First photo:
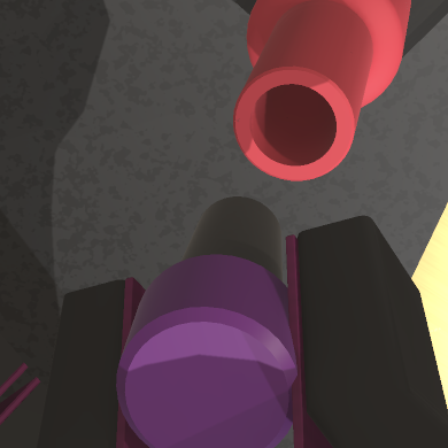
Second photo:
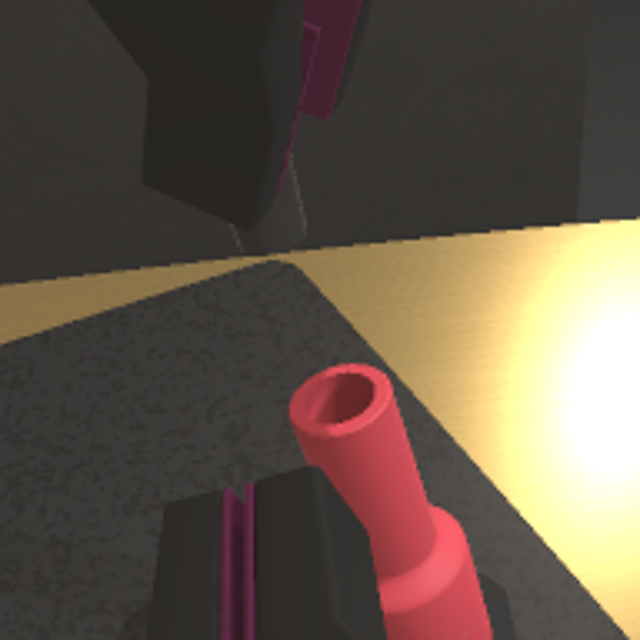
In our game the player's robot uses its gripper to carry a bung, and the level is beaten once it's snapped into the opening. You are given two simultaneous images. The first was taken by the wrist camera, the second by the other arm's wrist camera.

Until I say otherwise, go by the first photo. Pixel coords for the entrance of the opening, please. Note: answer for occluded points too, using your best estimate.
[292, 125]
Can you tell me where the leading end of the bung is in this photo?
[238, 236]
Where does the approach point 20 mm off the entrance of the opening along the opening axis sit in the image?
[272, 180]
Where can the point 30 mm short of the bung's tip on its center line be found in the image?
[213, 360]
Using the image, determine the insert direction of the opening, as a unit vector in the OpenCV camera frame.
[0.18, -0.36, 0.91]
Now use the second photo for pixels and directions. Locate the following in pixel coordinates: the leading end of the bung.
[273, 238]
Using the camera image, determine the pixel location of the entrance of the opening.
[338, 398]
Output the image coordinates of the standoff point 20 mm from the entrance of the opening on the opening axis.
[304, 303]
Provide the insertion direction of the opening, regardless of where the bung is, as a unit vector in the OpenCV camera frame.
[0.31, 0.74, 0.60]
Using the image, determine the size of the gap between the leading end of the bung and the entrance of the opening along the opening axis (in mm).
34.2 mm
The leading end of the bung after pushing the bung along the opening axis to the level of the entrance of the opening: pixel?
[336, 407]
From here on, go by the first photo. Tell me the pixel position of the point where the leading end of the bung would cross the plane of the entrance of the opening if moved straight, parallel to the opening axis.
[279, 133]
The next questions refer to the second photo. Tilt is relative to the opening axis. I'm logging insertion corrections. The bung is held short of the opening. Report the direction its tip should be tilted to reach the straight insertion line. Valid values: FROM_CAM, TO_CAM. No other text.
FROM_CAM
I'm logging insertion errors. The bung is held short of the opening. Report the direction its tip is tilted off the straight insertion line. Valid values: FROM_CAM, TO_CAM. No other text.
TO_CAM
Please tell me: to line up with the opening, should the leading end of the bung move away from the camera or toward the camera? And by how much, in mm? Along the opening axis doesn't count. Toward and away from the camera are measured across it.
away, 2.2 mm
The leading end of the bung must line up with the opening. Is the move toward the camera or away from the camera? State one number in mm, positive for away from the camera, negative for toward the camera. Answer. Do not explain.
2.2
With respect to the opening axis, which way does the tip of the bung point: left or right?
left
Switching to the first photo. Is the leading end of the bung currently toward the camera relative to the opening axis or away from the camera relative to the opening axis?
away
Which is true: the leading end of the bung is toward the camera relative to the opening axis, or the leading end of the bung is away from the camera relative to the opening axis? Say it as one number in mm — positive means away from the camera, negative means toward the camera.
1.9
